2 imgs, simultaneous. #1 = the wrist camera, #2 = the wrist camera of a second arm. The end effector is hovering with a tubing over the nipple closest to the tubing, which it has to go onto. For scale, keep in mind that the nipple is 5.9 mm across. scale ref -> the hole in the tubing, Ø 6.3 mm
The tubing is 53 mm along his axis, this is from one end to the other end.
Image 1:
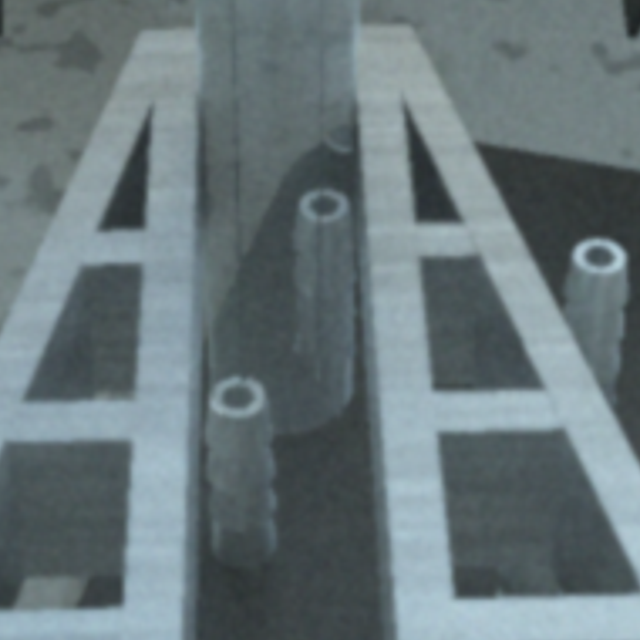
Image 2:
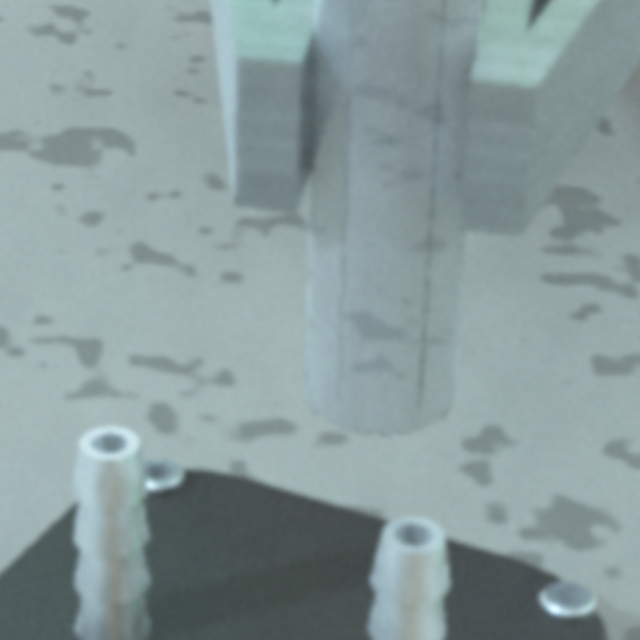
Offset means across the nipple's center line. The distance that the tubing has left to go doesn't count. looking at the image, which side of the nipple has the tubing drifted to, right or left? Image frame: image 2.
left
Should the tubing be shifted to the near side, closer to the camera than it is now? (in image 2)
Yes
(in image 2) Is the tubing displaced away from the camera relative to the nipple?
Yes
